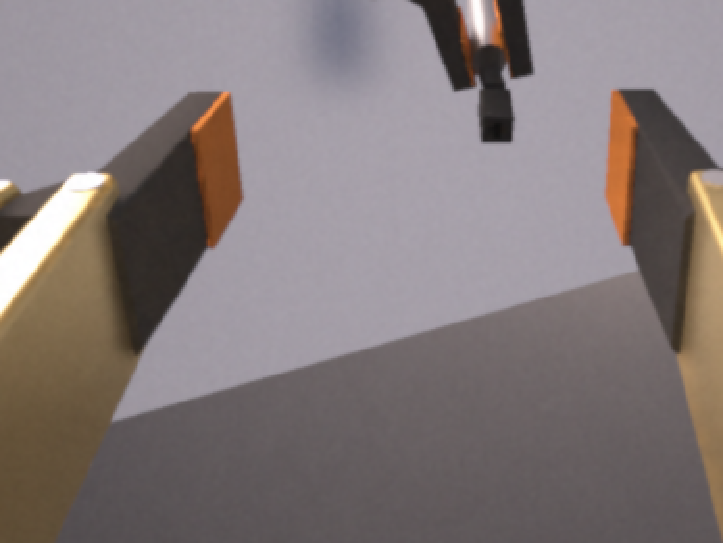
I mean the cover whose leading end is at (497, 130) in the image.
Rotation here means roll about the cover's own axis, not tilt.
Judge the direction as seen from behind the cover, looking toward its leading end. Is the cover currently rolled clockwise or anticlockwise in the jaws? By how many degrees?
anticlockwise, 16°
